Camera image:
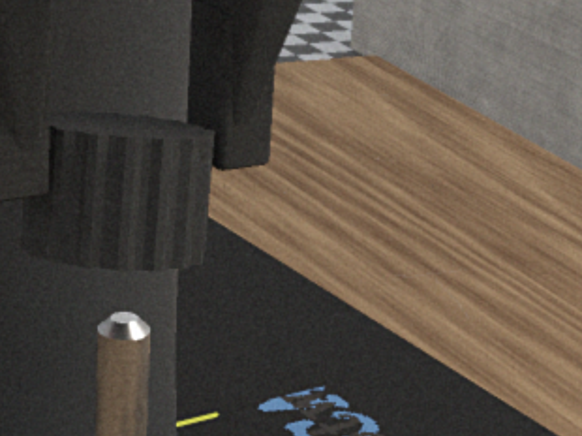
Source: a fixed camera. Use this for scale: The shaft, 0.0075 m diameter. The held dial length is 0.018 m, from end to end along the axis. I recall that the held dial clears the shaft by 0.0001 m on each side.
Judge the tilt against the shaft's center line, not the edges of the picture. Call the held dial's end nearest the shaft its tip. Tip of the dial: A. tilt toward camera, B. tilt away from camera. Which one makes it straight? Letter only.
B
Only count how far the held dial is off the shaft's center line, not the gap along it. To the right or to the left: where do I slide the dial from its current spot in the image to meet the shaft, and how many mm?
To the right, 2 mm
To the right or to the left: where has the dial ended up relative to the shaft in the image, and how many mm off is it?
To the left, 2 mm
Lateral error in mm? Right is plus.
-2 mm
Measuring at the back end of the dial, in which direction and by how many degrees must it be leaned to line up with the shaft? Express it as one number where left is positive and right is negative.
+2°
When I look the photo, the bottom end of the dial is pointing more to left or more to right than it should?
left
